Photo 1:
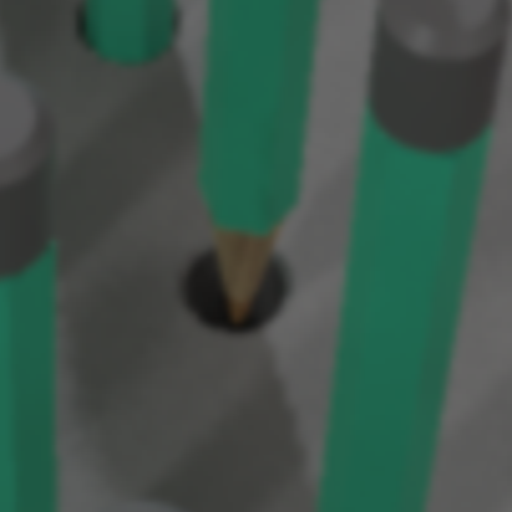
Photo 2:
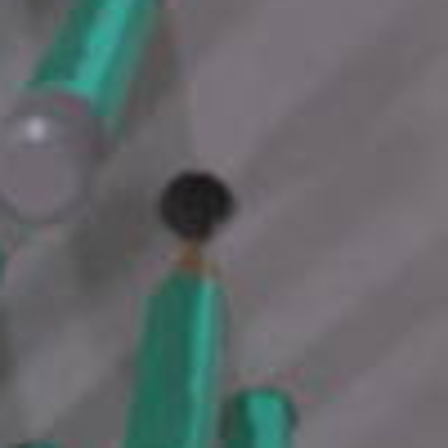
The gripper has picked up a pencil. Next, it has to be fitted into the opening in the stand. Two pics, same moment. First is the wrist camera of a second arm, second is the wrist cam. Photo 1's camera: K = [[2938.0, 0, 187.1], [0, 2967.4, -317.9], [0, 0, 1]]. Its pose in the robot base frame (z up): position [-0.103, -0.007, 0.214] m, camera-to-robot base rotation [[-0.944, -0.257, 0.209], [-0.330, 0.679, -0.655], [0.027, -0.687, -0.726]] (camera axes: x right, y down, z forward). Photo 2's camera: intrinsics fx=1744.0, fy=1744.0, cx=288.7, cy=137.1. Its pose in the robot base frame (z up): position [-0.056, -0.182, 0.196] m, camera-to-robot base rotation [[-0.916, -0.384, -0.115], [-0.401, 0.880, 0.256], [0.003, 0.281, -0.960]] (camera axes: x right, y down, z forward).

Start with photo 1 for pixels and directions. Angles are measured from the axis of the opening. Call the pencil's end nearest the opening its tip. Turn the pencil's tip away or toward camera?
toward

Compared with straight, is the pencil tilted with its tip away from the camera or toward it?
It's tilted with its tip away from the camera.

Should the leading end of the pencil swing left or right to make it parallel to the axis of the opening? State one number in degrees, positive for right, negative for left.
0.2

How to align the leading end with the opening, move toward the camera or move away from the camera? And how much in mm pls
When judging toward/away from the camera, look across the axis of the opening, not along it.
away, 3.4 mm

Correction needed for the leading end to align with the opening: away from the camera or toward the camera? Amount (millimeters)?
away, 3.4 mm
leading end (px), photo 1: [238, 317]
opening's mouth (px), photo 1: [235, 283]
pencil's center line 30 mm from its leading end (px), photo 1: [257, 88]
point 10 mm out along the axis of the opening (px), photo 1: [240, 209]
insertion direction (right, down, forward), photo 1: [-0.03, 0.69, 0.73]
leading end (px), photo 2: [194, 241]
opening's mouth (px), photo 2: [195, 208]
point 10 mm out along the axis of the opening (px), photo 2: [191, 240]
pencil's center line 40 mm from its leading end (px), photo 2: [172, 414]
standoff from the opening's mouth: 0.8 mm
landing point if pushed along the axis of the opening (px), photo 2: [195, 238]
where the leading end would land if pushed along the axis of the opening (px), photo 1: [238, 323]
